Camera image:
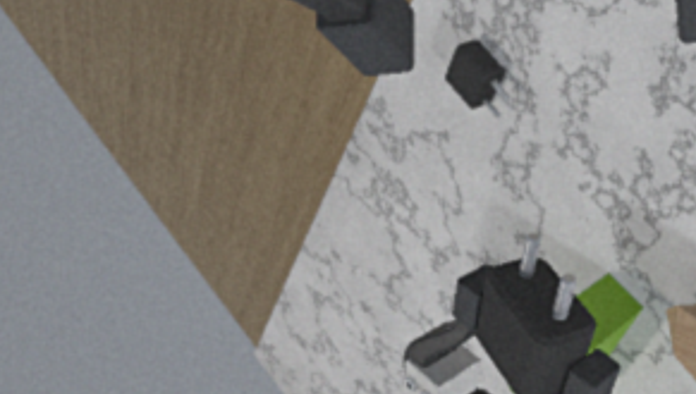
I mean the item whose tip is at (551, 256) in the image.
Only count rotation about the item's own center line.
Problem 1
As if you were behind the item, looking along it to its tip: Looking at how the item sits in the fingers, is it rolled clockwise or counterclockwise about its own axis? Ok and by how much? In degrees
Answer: Counterclockwise, 15 deg
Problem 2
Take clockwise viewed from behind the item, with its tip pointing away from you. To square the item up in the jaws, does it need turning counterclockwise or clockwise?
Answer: Clockwise
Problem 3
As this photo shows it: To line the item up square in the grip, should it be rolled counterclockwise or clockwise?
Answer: Counterclockwise
